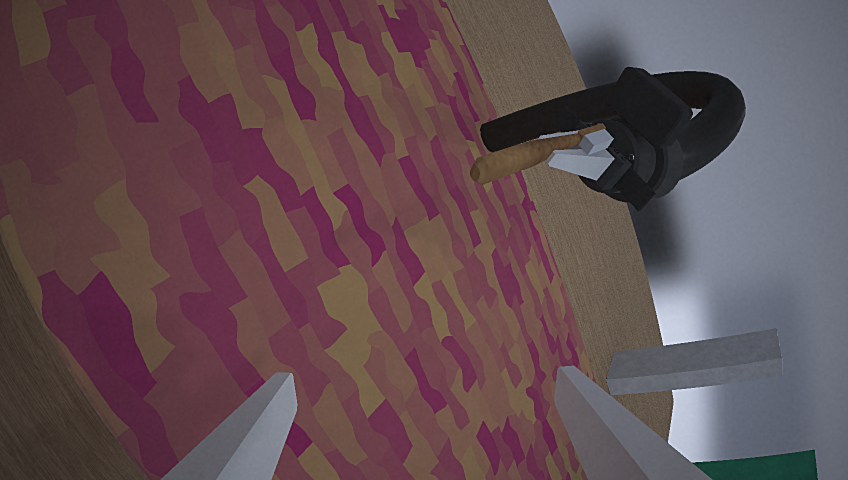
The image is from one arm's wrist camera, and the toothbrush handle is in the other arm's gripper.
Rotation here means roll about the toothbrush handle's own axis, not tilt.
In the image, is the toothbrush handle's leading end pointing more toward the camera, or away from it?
toward
